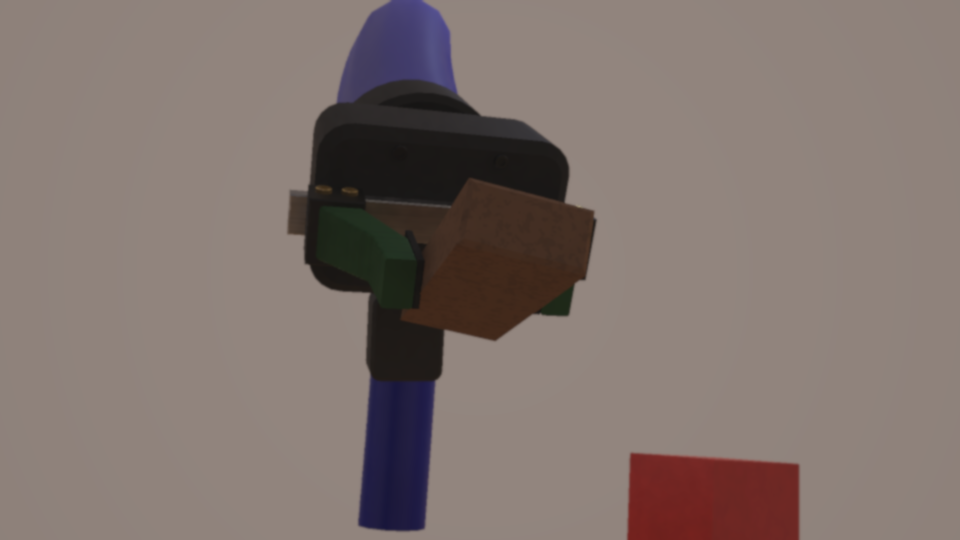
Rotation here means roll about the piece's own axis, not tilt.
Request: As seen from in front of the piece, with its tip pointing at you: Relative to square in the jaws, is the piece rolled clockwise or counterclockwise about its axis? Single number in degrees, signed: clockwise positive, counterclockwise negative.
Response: +10.5

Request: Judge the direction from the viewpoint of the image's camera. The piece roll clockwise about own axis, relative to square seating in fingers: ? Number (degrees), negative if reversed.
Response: +10.5
